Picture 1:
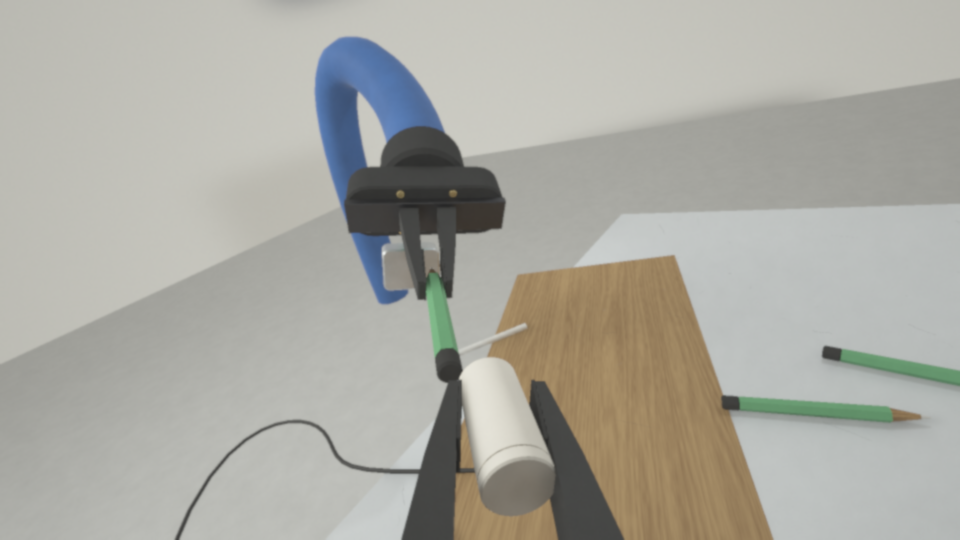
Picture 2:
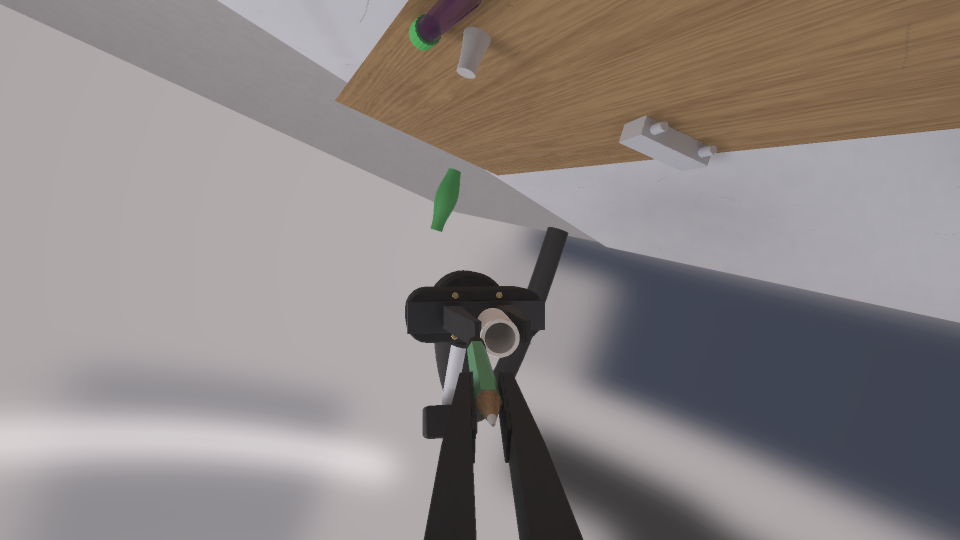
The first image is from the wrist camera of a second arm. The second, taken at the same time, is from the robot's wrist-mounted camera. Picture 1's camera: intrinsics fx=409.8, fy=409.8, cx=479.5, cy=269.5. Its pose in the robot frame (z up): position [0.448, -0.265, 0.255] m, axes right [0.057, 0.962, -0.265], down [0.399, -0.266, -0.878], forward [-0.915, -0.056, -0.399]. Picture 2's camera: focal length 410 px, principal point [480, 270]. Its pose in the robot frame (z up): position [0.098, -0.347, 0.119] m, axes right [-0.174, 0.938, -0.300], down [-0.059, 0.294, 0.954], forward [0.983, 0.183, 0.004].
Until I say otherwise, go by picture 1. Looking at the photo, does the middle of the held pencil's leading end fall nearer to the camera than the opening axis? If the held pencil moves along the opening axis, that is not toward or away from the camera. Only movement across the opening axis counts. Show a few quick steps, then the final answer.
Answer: Picture 1: leading end at [450, 373], opening at [487, 381]
Picture 2: leading end at [475, 344], opening at [500, 338]
Let g be the gap along the axis, d the offset away from picture 1's camera, and s the offset to the right in picture 1
s ≈ -13.0 mm
In picture 1 it looks 7.0 mm out along the axis: 0.63 g - 0.78 d - 0.05 s = 7.0
In picture 2 it looks -13.9 mm across the axis (right is positive): 0.66 d + 0.75 s = -13.9
Solving: g = 2.3 mm, d = -6.3 mm
Answer: yes
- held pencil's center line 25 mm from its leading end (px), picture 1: [443, 339]
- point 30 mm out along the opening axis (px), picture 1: [474, 340]
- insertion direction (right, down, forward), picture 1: [0.17, 0.37, -0.91]
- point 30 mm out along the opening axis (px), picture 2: [506, 350]
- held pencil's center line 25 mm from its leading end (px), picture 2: [477, 355]
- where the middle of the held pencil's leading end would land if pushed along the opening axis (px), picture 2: [475, 344]
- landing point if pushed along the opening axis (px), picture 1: [450, 377]
